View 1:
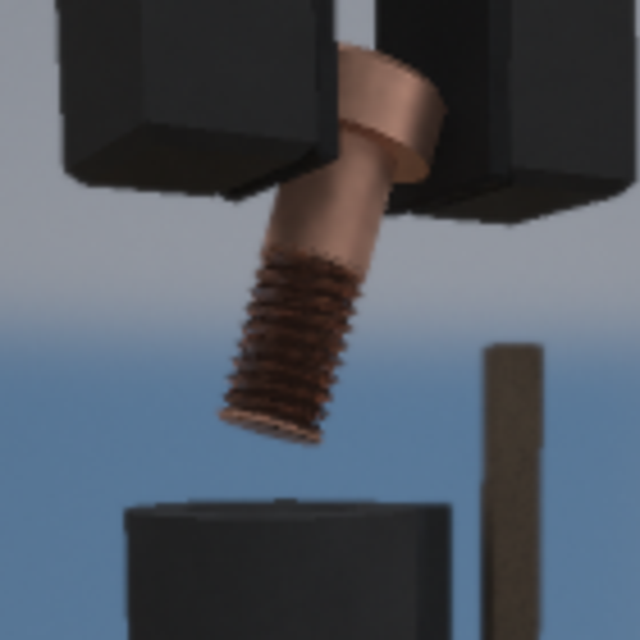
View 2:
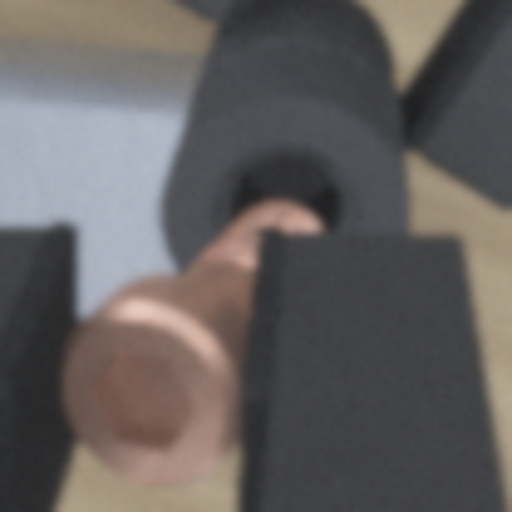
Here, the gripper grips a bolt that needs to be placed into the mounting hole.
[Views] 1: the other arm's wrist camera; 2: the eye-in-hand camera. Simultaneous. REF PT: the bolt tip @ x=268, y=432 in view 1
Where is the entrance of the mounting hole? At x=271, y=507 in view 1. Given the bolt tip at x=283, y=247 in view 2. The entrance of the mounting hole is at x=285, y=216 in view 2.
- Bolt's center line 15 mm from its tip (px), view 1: x=323, y=229
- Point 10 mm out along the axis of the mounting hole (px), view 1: x=270, y=366
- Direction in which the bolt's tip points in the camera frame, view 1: [-0.26, 0.97, -0.02]
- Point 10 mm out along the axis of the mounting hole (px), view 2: x=280, y=267
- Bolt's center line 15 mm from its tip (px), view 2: x=211, y=325
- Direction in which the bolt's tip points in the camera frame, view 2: [0.28, -0.18, 0.94]
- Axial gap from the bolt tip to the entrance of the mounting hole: 5.4 mm
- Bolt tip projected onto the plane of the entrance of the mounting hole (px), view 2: x=285, y=220
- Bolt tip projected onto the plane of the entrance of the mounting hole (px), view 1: x=269, y=507

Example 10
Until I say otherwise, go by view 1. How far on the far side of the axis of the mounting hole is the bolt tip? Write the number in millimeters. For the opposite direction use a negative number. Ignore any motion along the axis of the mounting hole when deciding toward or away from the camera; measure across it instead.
0.3

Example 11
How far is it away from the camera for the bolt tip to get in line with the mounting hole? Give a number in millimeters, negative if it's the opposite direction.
-0.3

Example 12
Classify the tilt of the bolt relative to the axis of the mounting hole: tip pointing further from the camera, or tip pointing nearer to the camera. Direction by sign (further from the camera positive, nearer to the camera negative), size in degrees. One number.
-6

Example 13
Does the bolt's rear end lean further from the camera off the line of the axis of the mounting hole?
Yes
